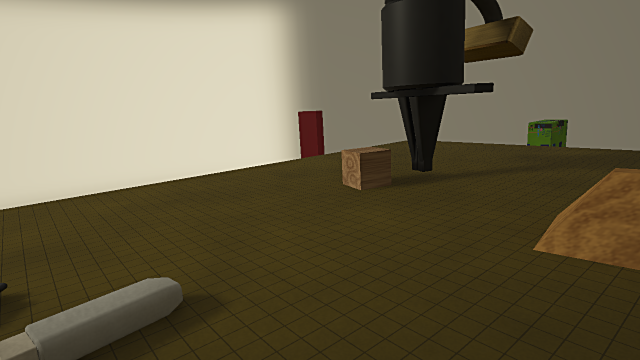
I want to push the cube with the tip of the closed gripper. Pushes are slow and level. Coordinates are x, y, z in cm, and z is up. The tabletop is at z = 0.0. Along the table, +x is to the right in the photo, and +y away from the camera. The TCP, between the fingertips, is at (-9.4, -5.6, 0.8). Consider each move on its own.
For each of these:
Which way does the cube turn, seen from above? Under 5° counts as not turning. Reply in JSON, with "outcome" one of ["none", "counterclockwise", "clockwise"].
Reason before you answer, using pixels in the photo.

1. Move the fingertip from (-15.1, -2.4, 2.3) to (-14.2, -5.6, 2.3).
Center of mass: (366, 167)
Path: (347, 149) to (361, 154)
The line of the push goes through the center of mass.
That leaves almost no lever to turn it.
Answer: {"outcome": "none"}

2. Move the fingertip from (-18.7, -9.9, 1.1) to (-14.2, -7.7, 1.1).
Center of mass: (366, 167)
Path: (304, 183) to (365, 173)
Looking along the push, its line passes 1.1 cm right of the center of mass.
Pushing on the right turns it counterclockwise.
Answer: {"outcome": "counterclockwise"}

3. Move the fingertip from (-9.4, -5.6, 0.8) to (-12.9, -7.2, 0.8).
Center of mass: (366, 167)
Path: (421, 170) to (382, 176)
Looking along the push, its line passes 1.2 cm left of the center of mass.
Pushing on the left turns it clockwise.
Answer: {"outcome": "clockwise"}

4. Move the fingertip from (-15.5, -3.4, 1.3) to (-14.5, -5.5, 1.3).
Center of mass: (366, 167)
Path: (344, 162) to (358, 166)
Looking along the push, its line passes 0.1 cm right of the center of mass.
That leaves almost no lever to turn it.
Answer: {"outcome": "none"}

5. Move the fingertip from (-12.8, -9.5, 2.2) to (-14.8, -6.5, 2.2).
Center of mass: (366, 167)
Path: (388, 161) to (355, 157)
Looking along the push, its line passes 0.8 cm left of the center of mass.
Pushing on the left turns it clockwise.
Answer: {"outcome": "clockwise"}
